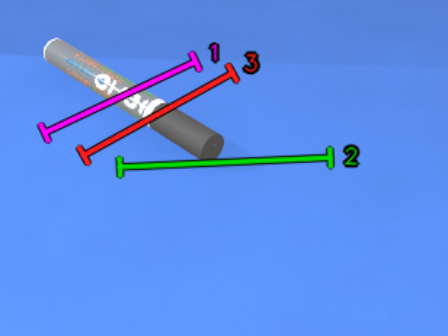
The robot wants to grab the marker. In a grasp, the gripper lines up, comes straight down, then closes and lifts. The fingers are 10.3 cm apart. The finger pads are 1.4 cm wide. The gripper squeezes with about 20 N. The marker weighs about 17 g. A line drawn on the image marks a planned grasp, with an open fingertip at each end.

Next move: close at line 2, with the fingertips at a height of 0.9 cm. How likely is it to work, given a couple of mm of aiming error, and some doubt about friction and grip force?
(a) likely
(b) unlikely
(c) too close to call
b
